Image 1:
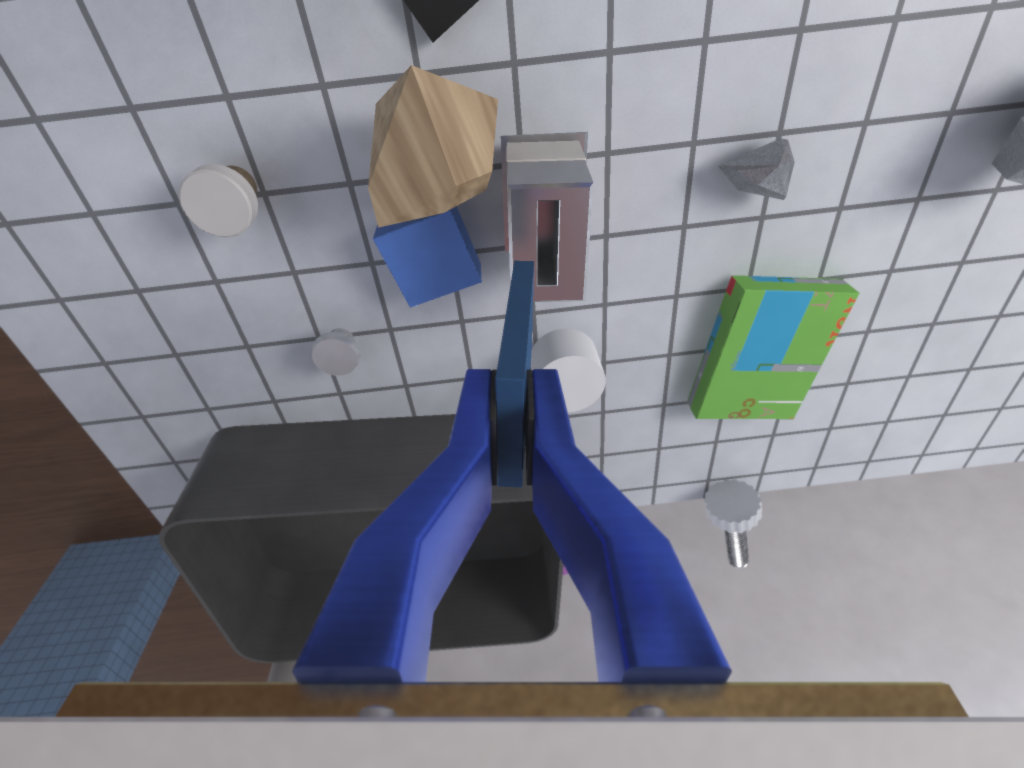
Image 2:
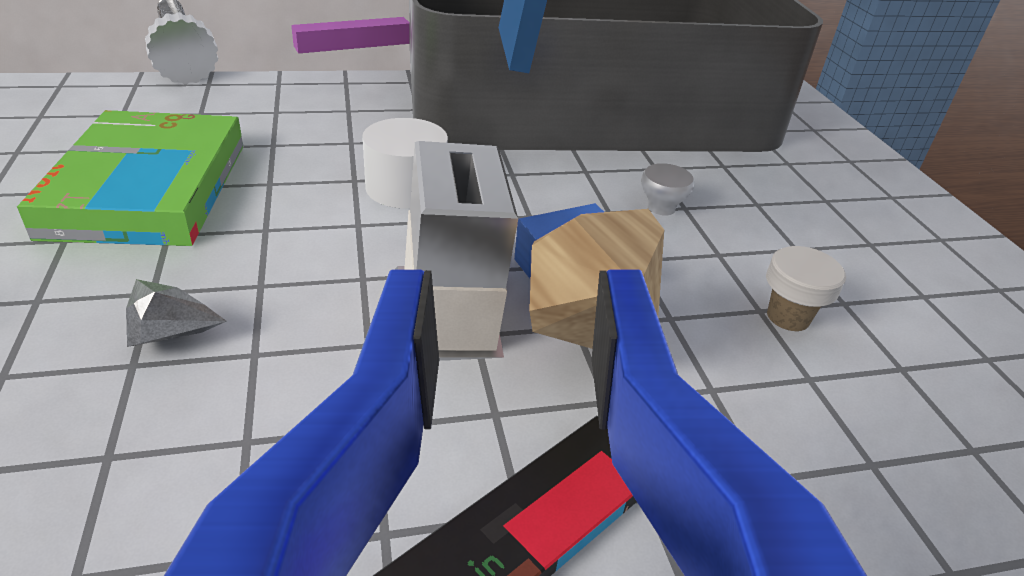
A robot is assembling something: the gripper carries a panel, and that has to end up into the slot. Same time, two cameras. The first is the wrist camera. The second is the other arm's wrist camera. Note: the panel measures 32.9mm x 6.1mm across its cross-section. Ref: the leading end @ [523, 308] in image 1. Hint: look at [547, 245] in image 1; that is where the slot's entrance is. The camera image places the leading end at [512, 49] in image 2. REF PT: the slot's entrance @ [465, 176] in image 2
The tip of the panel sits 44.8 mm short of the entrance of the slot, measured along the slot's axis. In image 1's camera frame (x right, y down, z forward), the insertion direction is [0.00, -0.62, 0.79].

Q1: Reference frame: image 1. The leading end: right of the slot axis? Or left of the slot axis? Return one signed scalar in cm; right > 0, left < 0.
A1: -1.05

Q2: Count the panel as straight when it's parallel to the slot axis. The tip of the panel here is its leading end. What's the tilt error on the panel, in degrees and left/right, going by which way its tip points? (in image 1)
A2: 3.6° right

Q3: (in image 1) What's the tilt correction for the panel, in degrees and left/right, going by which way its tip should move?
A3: 3.6° left

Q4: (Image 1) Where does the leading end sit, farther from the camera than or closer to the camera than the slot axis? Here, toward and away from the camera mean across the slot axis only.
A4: farther

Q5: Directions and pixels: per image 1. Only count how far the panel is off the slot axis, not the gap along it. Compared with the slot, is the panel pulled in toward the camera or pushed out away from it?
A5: Pushed out

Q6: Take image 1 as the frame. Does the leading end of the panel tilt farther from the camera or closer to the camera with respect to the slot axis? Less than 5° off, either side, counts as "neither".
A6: neither

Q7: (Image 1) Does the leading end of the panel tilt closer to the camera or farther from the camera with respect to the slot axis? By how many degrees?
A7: 2.6° farther

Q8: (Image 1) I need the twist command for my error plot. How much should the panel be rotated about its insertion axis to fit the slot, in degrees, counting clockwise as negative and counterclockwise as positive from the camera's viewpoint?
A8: 1.6°

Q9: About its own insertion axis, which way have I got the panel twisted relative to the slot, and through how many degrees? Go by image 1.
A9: Clockwise, through 1.6 degrees.
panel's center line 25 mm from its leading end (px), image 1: [519, 348]
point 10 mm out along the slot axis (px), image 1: [549, 256]
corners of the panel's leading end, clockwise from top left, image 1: [514, 260], [534, 260], [531, 351], [513, 350]
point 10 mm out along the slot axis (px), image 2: [468, 150]
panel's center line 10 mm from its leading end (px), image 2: [520, 18]
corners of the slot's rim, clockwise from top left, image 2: [450, 151], [472, 153], [482, 203], [458, 202]
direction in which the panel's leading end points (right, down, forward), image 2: [-0.22, 0.75, 0.62]
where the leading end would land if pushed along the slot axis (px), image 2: [494, 175]
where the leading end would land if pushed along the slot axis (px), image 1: [521, 251]

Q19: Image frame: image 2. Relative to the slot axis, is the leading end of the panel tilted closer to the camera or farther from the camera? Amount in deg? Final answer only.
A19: 1.6° farther

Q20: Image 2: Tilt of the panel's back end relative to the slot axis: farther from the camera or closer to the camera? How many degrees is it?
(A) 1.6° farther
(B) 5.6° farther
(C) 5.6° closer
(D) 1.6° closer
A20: D
